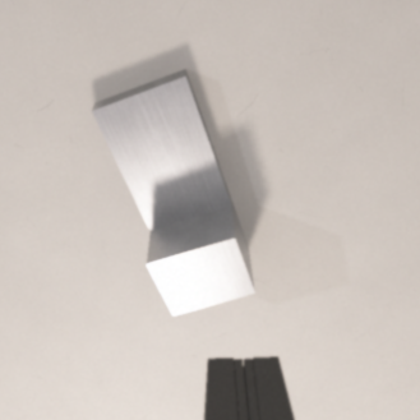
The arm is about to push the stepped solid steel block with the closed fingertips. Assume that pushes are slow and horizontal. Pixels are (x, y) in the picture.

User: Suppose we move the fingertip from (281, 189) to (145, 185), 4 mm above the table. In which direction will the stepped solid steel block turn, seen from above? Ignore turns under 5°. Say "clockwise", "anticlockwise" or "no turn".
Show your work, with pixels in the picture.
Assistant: In the picture, it goes mostly left.
The center of mass is at (190, 225). Projected to the push's height, it's at (191, 213).
The push's line passes above the center of mass.
Pushing left, above the center of mass, turns it counterclockwise.
Answer: anticlockwise
